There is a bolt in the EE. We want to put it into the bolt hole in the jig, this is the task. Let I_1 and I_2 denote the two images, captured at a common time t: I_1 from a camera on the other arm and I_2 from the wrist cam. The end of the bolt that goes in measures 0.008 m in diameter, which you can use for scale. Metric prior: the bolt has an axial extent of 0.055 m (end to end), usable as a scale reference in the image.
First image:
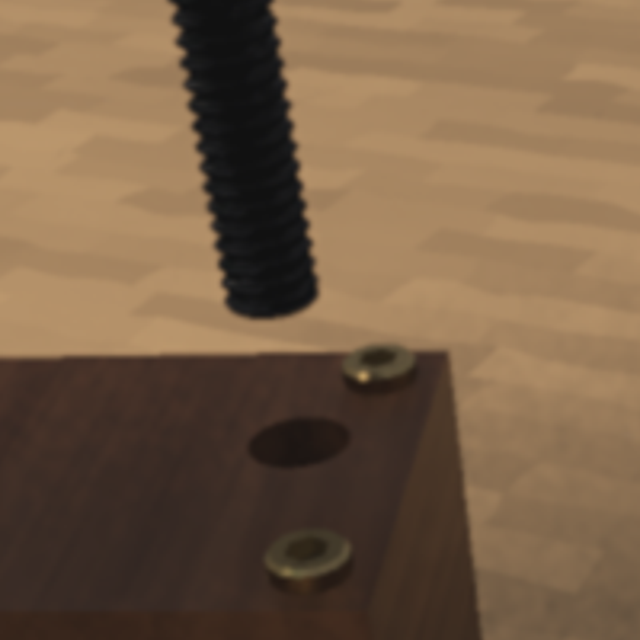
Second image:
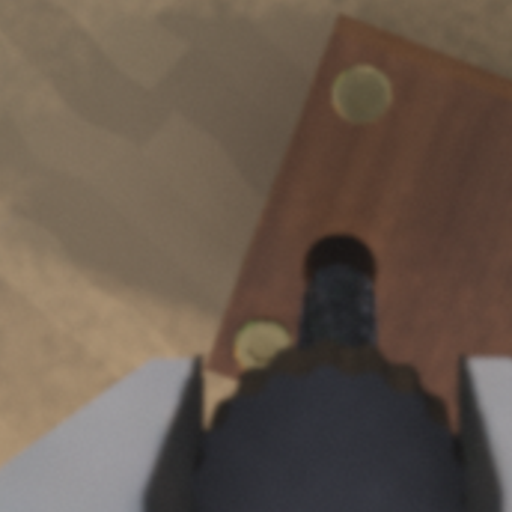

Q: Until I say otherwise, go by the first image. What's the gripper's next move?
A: It's lined up and straight, so push it straight in.
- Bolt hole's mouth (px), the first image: (299, 442)
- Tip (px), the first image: (273, 300)
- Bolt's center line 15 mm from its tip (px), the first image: (242, 119)
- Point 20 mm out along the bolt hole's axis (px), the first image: (260, 219)
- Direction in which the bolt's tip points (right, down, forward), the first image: [0.06, 0.79, 0.61]
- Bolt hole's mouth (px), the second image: (339, 270)
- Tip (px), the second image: (339, 299)
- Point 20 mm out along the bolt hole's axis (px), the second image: (337, 315)
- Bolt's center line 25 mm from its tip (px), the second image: (335, 369)
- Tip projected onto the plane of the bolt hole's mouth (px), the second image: (340, 271)
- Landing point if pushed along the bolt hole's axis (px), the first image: (297, 441)
